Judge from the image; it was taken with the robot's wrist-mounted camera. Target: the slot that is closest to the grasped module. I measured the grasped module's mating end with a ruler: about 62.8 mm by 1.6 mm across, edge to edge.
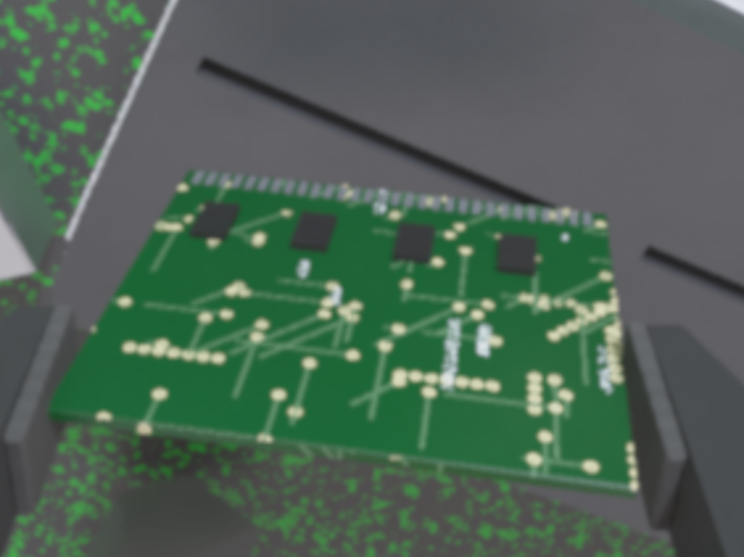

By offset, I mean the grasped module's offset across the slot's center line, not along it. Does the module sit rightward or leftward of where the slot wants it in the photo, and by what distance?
Rightward, 2 mm
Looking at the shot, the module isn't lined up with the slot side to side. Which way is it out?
Right
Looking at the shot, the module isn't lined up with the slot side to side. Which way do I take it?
Left
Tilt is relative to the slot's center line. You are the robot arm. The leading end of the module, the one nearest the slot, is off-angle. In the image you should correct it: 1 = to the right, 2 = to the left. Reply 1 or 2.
2
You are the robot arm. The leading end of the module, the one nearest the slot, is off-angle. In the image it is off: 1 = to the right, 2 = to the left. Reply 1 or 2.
1
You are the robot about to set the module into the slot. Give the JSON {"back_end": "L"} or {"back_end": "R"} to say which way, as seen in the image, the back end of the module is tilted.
{"back_end": "L"}
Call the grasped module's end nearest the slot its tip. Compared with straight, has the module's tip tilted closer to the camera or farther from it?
Farther from the camera.
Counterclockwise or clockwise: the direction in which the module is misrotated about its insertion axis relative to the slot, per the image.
counterclockwise
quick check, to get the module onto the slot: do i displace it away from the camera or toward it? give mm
away from the camera, 1 mm
